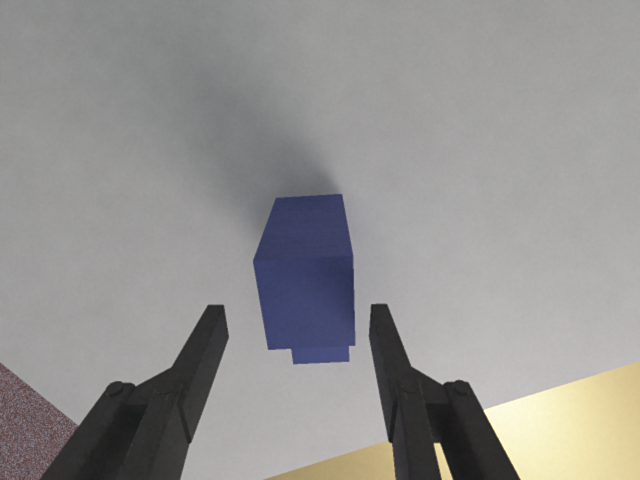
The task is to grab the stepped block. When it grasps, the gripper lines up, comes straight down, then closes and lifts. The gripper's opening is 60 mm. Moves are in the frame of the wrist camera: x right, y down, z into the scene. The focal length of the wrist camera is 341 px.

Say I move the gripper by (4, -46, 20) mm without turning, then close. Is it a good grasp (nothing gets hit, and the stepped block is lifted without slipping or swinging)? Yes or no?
Yes
